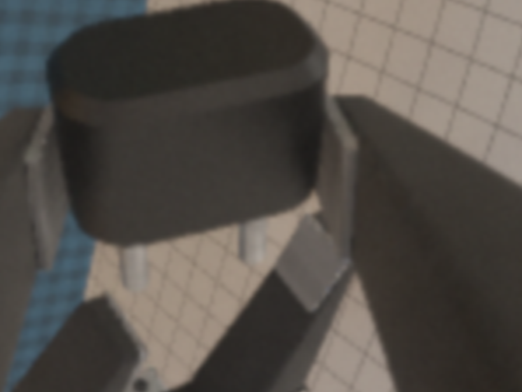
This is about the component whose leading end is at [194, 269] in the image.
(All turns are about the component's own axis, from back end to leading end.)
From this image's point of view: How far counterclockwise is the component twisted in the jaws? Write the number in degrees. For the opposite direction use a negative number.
15
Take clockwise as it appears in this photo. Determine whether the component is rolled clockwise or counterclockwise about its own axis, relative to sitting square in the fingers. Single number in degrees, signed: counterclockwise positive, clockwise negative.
15
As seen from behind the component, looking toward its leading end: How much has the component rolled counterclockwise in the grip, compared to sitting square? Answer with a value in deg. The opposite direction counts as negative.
15
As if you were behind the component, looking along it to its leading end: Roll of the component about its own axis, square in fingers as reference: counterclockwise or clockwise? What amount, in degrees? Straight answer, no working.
counterclockwise, 15°
